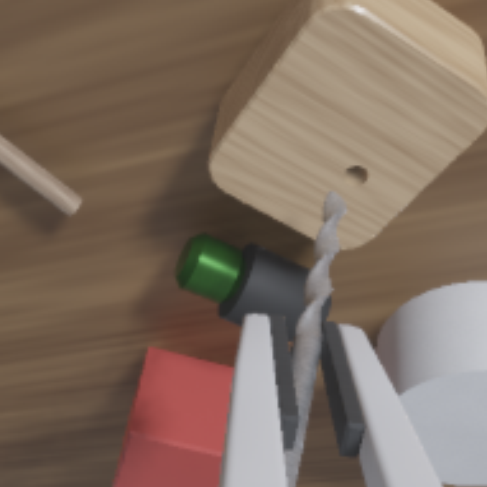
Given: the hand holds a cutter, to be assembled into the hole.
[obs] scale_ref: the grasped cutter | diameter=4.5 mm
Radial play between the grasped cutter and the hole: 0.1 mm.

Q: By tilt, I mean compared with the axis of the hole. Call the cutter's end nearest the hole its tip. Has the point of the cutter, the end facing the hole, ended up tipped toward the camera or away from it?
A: Away from it
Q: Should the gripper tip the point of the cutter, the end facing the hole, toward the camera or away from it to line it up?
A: Toward the camera
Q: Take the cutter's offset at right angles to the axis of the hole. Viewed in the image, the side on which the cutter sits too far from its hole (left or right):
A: Left
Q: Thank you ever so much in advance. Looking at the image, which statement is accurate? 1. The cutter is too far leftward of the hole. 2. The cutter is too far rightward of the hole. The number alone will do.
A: 1
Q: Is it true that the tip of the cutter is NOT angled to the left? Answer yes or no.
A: yes
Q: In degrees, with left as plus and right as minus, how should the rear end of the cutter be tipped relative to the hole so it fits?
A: -5.3°
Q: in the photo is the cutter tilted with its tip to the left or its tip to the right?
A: right
